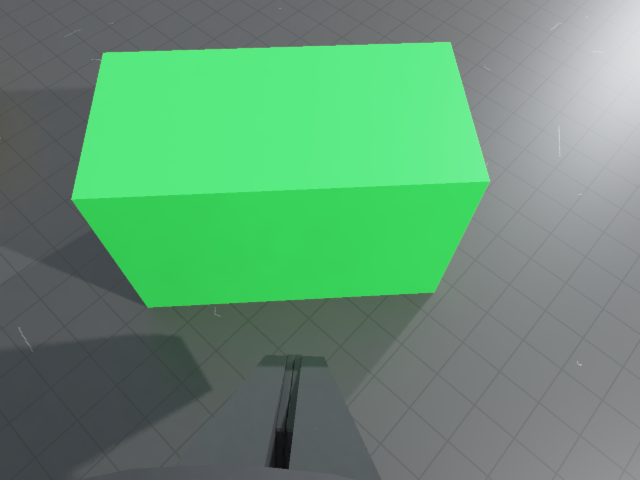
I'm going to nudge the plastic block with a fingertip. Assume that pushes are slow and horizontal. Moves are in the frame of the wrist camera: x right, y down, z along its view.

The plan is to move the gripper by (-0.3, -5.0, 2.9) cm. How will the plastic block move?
It slides along with almost no turn.

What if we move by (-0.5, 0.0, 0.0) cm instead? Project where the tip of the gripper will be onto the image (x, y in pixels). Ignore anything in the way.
(274, 381)
